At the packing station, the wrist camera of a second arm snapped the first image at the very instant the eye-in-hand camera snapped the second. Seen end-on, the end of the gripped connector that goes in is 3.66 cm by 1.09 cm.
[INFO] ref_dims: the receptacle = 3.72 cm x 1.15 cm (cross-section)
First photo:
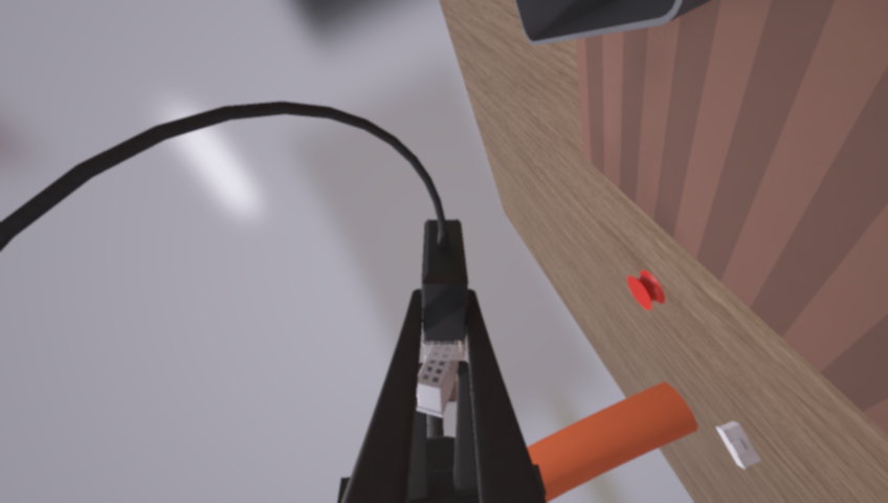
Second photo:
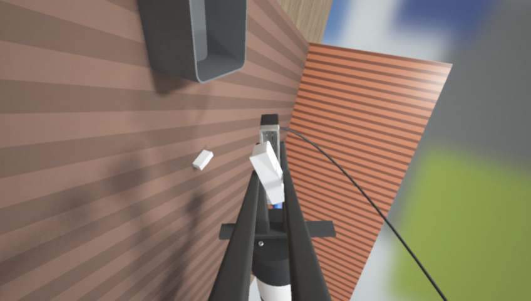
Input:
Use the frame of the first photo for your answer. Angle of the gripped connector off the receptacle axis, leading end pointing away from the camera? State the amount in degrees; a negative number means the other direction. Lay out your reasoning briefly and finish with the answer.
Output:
Leading end at (442, 351)
10 mm back along its center line: (442, 366)
If it were straight, that would be at (442, 366)
The difference has a component of 0.0 px farther from the camera
At about 1.8 px/mm, that's 0.0 / 1.8 = 0.0 mm
Its rear end leans asin(0.0 / 10) = 0° that way
Final answer: 0
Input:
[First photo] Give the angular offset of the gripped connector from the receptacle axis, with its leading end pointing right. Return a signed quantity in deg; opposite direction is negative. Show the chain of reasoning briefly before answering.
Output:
Leading end at (442, 351)
10 mm back along its center line: (442, 366)
If it were straight, that would be at (442, 366)
The difference has a component of 0.8 px right
At about 2.22 px/mm, that's 0.8 / 2.22 = 0.4 mm
Its rear end leans asin(0.4 / 10) = 2° that way, so its leading end points left
Final answer: -2
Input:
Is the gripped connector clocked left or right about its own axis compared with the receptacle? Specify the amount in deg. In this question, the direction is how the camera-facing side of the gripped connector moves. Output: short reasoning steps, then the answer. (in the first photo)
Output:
Across its leading end, its midline runs from (430, 348) to (454, 354)
Matched to the receptacle, that would run from (429, 351) to (454, 350)
So it's rolled about 19° left
Final answer: left, 19 degrees
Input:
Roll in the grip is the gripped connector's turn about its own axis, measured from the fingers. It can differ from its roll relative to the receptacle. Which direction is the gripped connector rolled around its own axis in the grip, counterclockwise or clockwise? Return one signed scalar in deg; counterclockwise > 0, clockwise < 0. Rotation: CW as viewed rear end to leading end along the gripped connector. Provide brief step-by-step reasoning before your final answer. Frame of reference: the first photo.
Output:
Across its leading end, its midline runs from (430, 348) to (454, 354)
Square in the fingers, that would run from (429, 352) to (454, 350)
So it's rolled about 22° counterclockwise
Final answer: +22
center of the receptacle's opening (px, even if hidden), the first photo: (443, 321)
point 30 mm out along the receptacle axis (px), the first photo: (443, 369)
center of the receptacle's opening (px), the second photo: (270, 153)
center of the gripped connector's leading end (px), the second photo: (271, 165)
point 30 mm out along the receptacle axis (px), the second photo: (270, 175)
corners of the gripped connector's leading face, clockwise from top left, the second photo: (253, 145), (268, 140), (287, 183), (273, 187)
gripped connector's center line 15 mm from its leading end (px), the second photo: (270, 177)
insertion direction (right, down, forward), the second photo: [0.03, -0.46, 0.89]
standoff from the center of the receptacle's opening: 18.1 mm
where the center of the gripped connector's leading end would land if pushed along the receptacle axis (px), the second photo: (271, 153)
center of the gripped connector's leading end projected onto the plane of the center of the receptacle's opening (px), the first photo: (441, 320)
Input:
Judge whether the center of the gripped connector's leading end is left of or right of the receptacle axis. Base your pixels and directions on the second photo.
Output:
right
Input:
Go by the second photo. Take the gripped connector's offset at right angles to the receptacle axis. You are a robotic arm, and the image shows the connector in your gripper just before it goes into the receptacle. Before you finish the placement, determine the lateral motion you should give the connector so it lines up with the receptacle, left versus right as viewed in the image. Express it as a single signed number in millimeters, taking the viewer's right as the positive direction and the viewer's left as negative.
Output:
-0.7 mm
